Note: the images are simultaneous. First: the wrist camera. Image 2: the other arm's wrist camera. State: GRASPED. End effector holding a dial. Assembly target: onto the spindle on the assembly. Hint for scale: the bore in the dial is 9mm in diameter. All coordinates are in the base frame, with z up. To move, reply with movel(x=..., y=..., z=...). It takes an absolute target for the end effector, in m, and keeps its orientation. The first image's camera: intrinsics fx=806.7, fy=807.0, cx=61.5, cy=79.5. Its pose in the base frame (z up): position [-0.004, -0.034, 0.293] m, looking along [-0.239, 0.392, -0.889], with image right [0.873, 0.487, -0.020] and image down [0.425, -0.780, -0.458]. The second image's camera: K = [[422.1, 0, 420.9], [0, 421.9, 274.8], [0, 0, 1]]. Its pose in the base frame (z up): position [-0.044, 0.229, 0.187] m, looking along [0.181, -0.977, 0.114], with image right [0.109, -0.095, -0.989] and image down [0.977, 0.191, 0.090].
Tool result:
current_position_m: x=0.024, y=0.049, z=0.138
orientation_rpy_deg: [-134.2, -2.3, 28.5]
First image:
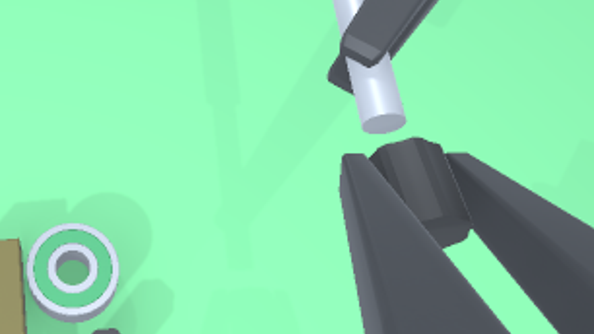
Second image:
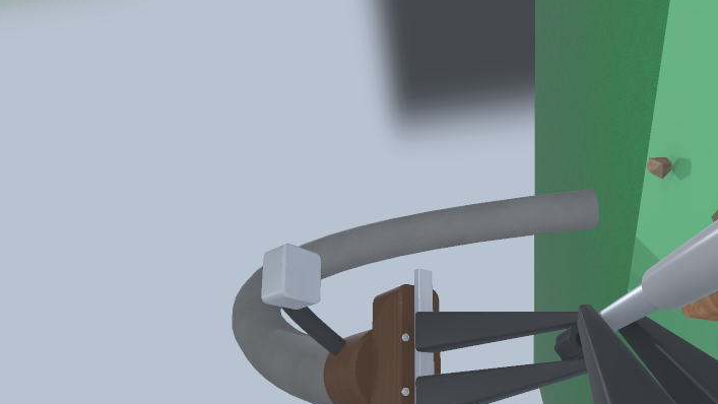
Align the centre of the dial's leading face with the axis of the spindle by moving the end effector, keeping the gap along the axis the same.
movel(x=0.022, y=0.048, z=0.138)

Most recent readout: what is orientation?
[-134.2, -2.3, 28.5]
